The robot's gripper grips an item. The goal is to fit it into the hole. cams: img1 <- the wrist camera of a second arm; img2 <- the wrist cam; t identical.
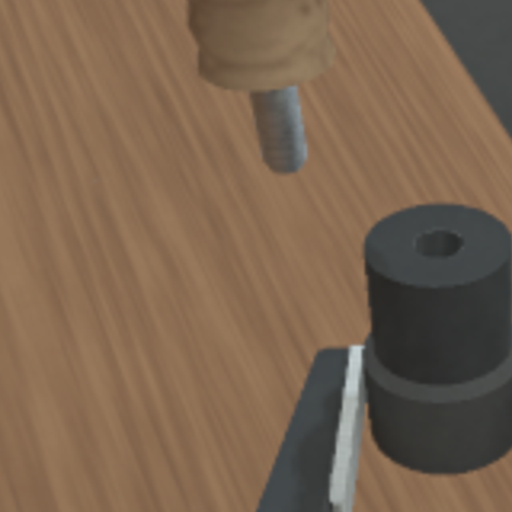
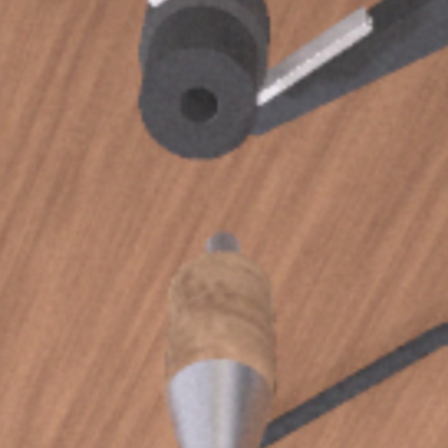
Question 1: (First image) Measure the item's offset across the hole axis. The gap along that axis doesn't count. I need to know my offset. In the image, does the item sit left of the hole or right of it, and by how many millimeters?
Left of it, 17.3 mm
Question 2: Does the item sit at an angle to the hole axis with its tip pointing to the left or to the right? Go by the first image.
Right
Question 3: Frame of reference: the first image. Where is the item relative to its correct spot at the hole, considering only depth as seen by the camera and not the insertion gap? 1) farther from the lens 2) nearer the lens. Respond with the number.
1
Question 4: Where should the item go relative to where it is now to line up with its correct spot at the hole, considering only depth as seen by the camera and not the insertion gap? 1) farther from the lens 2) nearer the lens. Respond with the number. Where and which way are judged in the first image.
2
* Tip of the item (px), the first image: (286, 165)
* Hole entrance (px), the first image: (438, 243)
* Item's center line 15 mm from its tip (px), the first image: (265, 50)
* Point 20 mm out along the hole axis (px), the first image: (430, 90)
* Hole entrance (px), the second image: (198, 106)
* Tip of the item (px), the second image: (223, 242)
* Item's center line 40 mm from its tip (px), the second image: (219, 410)
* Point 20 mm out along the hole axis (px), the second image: (190, 173)
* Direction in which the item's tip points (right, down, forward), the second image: [0.00, -0.73, 0.69]
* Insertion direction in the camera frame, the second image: [0.02, -0.71, 0.70]
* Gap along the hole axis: 5.8 mm
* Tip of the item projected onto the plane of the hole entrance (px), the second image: (224, 222)
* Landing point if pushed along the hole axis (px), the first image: (292, 206)
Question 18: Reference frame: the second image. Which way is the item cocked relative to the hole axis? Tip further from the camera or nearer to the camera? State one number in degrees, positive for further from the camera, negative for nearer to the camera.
-1.3
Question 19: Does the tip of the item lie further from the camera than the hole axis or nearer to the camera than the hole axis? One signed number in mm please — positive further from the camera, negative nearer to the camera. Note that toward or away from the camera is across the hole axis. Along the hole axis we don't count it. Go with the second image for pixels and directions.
19.7
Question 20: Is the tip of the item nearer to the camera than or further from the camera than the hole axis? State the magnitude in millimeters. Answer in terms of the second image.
Further, 19.7 mm
